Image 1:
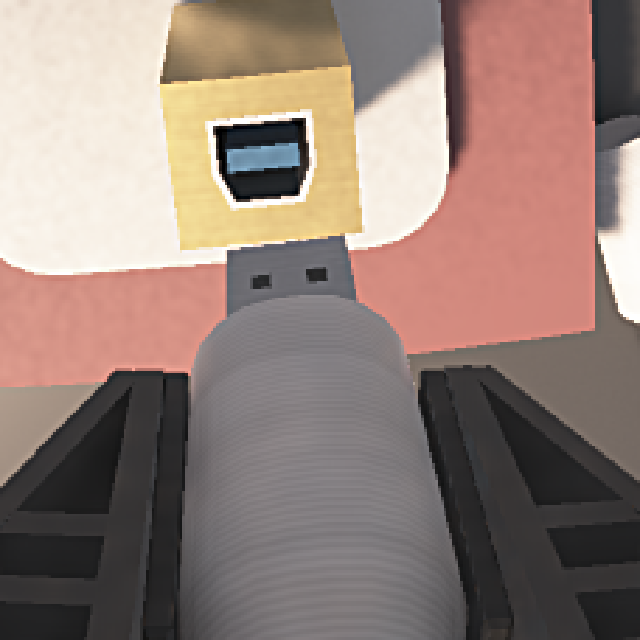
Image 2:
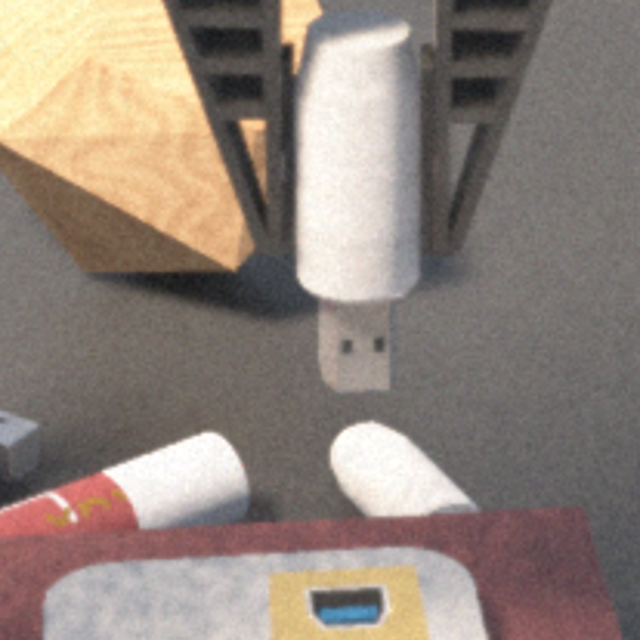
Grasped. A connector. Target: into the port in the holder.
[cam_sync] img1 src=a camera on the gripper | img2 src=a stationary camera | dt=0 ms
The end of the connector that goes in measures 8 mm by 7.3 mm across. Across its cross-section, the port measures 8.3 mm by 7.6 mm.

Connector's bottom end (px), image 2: (359, 375)
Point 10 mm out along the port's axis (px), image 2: (348, 532)

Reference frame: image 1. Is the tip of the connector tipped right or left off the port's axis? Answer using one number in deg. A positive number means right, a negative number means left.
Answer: 0.0
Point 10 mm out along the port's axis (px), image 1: (266, 204)
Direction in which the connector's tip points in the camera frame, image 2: [-0.03, 0.83, 0.55]
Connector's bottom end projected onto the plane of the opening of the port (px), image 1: (278, 141)
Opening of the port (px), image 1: (263, 161)

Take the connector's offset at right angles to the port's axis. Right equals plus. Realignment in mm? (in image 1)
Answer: -1.5 mm

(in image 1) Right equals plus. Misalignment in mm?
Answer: 1.5 mm
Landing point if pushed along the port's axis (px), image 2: (360, 598)
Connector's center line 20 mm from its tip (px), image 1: (307, 453)

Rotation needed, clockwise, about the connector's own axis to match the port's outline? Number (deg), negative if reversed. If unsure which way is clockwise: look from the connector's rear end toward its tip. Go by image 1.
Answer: +1.8
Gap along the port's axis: 28.9 mm
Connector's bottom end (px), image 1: (292, 288)
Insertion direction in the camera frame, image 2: [-0.03, 0.84, 0.55]

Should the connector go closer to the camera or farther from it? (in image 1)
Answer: Farther
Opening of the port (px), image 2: (348, 607)
